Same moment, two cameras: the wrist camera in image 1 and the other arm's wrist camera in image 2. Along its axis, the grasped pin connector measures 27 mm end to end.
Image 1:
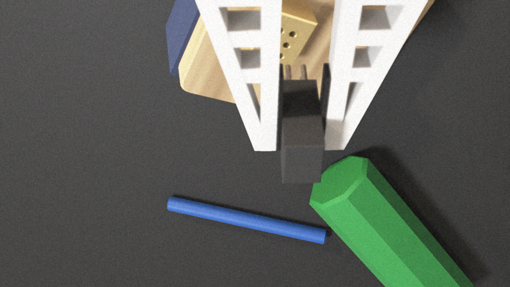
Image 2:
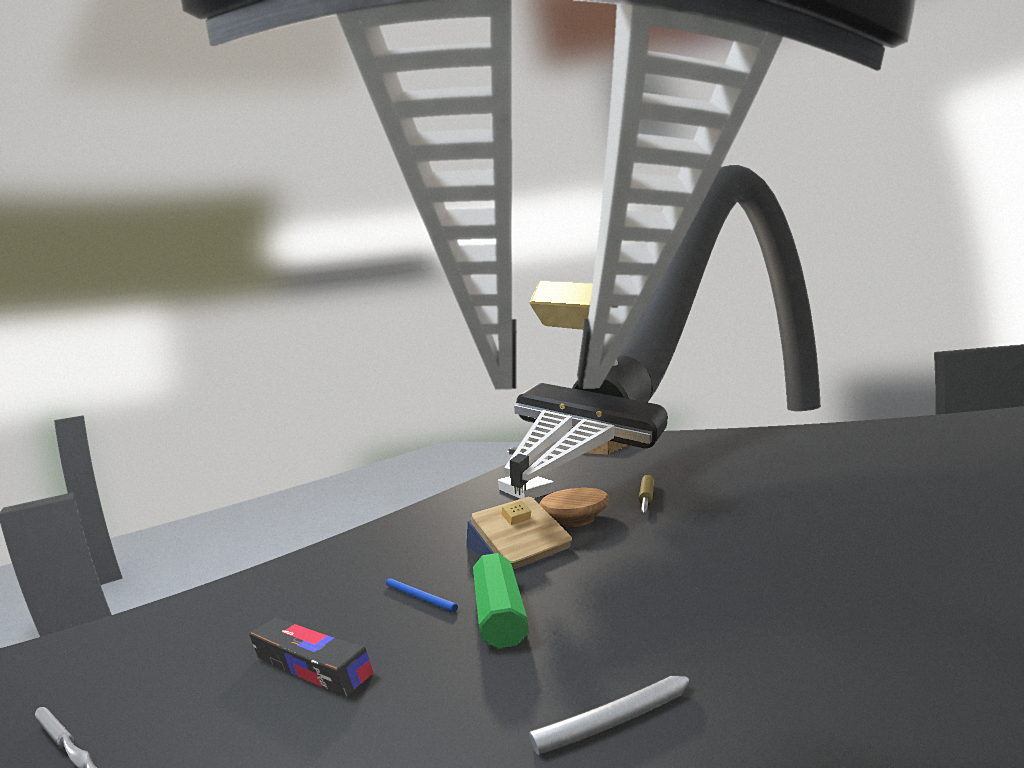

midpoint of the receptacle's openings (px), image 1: (280, 43)
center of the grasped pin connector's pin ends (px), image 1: (294, 78)
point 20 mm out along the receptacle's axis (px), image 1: (297, 95)
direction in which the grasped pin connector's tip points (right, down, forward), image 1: [-0.02, -0.73, 0.68]
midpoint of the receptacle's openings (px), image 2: (516, 508)
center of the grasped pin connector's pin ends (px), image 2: (520, 491)
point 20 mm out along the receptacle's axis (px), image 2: (519, 486)
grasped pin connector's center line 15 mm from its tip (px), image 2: (519, 473)
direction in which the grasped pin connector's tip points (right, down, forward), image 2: [0.04, 0.94, 0.34]
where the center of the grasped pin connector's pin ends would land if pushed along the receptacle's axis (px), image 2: (518, 508)
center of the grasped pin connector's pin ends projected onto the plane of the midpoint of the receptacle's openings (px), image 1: (282, 40)
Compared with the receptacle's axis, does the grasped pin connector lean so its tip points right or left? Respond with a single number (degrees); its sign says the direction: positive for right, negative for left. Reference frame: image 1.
+8
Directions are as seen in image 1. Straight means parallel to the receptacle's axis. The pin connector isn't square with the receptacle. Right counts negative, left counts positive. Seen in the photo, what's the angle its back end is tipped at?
8°
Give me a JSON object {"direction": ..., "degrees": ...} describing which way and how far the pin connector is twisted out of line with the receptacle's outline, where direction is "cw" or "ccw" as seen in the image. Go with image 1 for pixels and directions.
{"direction": "ccw", "degrees": 25}
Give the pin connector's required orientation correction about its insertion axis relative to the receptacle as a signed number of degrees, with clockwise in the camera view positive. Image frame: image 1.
25°
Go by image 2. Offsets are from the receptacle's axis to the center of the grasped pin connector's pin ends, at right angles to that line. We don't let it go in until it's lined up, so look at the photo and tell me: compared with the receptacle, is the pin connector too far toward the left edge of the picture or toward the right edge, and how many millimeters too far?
Toward the right edge, 0.8 mm
